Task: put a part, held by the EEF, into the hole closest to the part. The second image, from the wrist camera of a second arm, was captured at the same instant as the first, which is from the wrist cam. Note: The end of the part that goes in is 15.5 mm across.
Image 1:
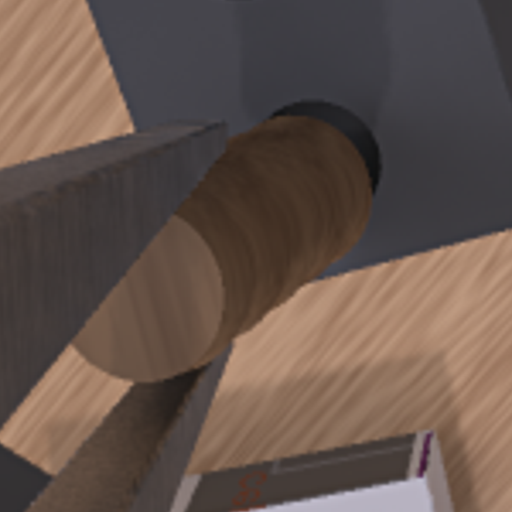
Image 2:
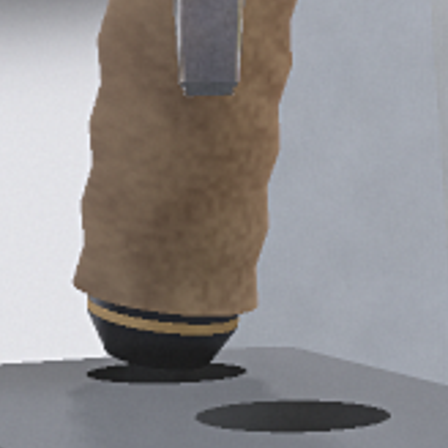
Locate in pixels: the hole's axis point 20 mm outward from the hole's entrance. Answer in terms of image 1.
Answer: (266, 230)

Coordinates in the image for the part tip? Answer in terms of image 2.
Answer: (157, 355)

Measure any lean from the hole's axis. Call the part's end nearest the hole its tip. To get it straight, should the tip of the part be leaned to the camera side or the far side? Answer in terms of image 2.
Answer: Lean it 7° to the camera side.

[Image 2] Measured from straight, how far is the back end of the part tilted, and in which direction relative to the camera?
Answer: 7°, toward the camera

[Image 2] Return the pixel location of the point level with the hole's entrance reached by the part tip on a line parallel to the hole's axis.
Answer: (158, 370)

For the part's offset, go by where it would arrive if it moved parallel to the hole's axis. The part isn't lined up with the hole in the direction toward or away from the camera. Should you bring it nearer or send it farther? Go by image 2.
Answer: Nearer

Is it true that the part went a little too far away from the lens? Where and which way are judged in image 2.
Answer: Yes

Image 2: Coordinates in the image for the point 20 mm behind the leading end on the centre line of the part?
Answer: (181, 160)

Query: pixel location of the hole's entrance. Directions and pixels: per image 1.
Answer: (315, 162)

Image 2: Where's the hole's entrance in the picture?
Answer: (166, 372)

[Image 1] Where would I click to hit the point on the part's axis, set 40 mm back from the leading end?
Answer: (149, 285)

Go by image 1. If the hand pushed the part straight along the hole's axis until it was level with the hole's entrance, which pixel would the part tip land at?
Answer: (322, 174)

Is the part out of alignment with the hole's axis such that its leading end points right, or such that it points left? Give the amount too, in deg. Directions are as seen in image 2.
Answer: left, 8 degrees

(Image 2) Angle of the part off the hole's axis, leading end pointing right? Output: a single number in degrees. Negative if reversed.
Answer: -8

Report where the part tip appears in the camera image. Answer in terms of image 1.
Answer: (318, 179)

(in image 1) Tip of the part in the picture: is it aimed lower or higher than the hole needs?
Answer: lower

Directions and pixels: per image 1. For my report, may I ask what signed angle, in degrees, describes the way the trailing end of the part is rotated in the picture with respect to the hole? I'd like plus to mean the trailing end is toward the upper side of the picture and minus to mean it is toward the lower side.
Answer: +8°
